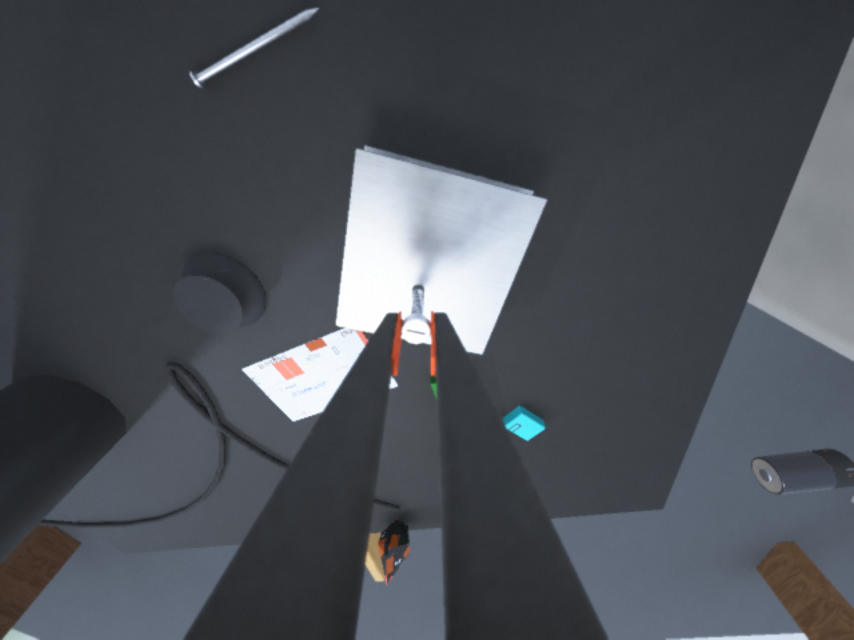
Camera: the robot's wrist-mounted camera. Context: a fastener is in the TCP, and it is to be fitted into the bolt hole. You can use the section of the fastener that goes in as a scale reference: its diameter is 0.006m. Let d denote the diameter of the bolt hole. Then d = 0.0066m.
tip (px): x=417, y=294
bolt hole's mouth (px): x=418, y=290
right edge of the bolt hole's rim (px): x=425, y=290
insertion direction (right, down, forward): [0.00, -0.52, 0.85]
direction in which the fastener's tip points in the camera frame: [0.00, -0.51, 0.86]
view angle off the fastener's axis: 26.4 degrees
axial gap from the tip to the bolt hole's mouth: 4.0 mm
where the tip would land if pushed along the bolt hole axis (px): x=418, y=291
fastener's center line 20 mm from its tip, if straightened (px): x=416, y=316

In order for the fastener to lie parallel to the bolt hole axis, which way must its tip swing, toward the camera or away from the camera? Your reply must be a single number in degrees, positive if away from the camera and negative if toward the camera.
-0.8
